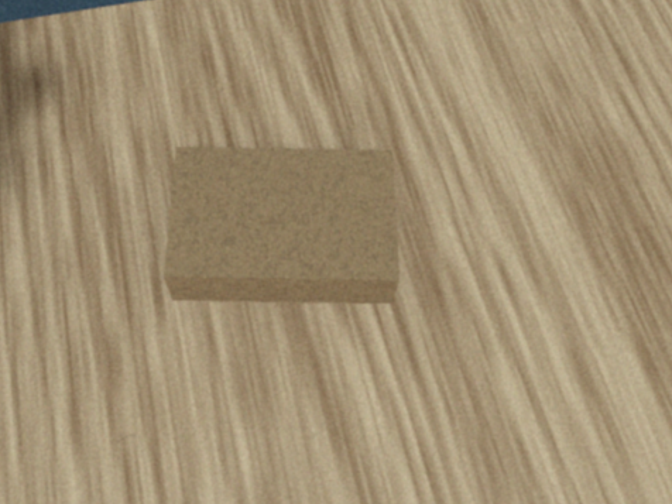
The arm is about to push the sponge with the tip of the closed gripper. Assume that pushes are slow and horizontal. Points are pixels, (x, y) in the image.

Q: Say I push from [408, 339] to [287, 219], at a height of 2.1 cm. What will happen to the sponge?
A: It slides, and turns counterclockwise by about 10° (seen from above).
